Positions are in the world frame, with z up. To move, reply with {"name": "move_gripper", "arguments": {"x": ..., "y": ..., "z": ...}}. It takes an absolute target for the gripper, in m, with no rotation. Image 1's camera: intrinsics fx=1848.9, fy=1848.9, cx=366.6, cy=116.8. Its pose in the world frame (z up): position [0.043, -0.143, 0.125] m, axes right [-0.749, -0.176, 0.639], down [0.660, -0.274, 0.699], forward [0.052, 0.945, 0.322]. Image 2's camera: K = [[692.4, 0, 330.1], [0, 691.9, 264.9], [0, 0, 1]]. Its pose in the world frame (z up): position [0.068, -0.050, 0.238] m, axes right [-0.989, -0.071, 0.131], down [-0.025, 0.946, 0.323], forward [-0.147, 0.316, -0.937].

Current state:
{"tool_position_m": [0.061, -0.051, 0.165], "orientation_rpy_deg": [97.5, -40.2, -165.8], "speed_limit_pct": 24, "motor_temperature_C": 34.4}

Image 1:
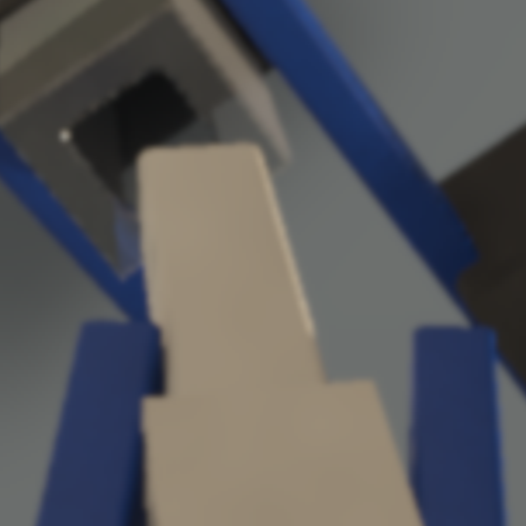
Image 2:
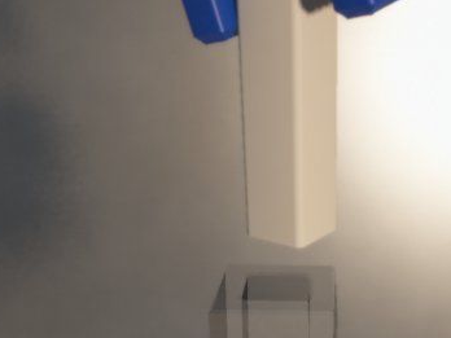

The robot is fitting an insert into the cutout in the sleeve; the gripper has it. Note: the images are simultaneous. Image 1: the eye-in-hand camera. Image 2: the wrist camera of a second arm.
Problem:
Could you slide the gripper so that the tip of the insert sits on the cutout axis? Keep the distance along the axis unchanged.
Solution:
{"name": "move_gripper", "arguments": {"x": 0.063, "y": -0.051, "z": 0.162}}
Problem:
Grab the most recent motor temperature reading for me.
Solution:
34.4 C
